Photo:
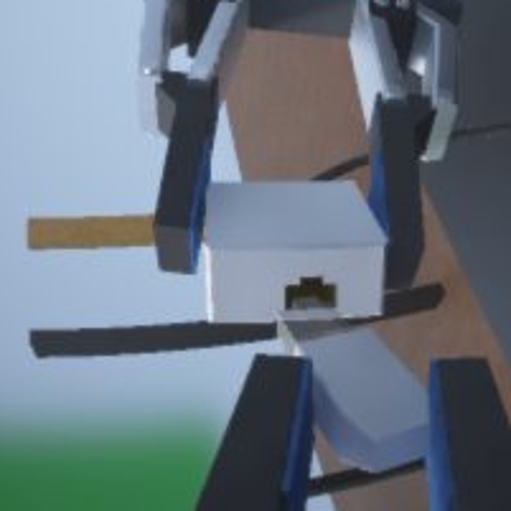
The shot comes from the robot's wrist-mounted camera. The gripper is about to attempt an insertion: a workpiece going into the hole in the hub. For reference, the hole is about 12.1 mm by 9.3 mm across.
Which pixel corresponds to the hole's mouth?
(311, 297)

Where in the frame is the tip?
(303, 318)

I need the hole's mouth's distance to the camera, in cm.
15.9 cm

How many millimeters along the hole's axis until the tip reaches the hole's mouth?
18.4 mm

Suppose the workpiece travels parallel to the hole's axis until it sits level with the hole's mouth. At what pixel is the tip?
(292, 275)

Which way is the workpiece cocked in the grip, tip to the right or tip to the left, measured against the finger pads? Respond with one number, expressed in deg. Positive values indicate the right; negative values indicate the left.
-27

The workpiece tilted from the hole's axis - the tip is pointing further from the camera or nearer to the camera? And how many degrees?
Nearer, 4°

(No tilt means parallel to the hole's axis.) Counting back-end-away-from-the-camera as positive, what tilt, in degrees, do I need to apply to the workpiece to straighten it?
-4 degrees

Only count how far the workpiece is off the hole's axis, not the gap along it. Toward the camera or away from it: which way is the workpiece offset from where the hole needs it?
Toward

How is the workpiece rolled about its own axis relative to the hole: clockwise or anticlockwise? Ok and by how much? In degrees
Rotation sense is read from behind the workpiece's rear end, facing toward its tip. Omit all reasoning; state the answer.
0°

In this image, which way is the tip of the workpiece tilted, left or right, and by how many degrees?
Left, 13 degrees

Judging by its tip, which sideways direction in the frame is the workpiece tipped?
Left
